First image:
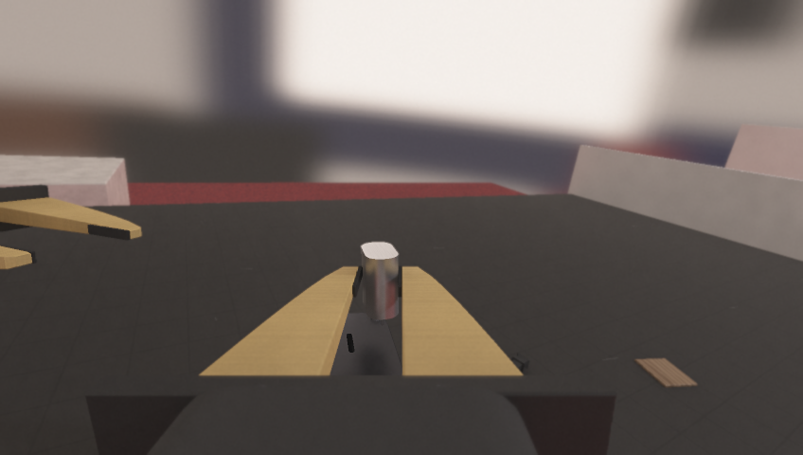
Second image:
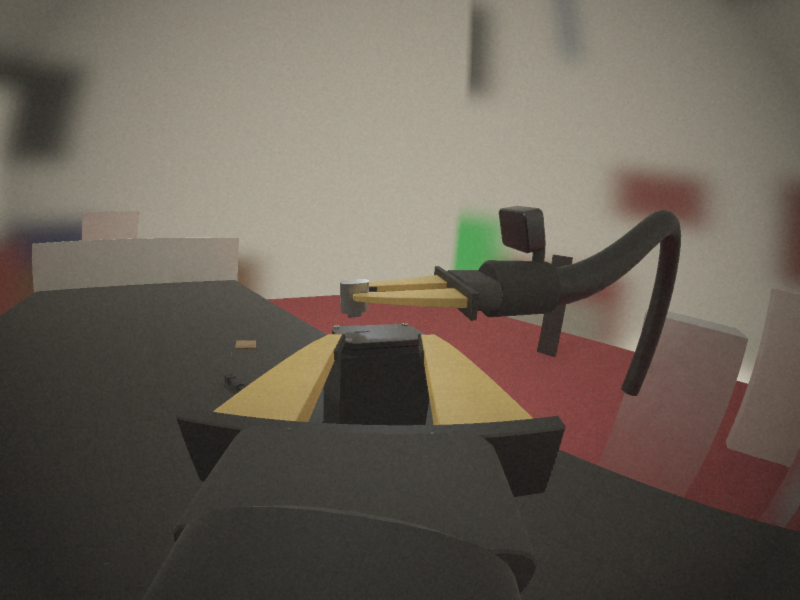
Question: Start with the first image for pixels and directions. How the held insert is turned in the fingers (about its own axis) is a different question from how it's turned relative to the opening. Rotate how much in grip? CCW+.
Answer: -13°
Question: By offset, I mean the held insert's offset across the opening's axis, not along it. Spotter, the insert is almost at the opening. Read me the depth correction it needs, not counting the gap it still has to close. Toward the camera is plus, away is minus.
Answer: +5.5 mm
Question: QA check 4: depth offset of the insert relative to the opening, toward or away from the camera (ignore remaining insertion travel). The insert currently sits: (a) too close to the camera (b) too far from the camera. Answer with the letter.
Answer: b
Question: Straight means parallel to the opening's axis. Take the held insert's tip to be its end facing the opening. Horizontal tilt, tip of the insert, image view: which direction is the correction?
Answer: Left
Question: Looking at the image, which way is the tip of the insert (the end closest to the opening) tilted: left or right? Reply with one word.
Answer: right
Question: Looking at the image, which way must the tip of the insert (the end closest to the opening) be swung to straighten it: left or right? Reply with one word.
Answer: left
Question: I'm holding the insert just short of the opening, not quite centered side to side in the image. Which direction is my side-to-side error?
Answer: Rightward.
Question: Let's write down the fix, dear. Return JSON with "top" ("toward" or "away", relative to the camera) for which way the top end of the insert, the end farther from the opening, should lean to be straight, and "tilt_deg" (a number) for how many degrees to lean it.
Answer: {"top": "toward", "tilt_deg": 5}
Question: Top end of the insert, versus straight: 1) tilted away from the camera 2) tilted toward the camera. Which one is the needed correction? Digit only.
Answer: 2
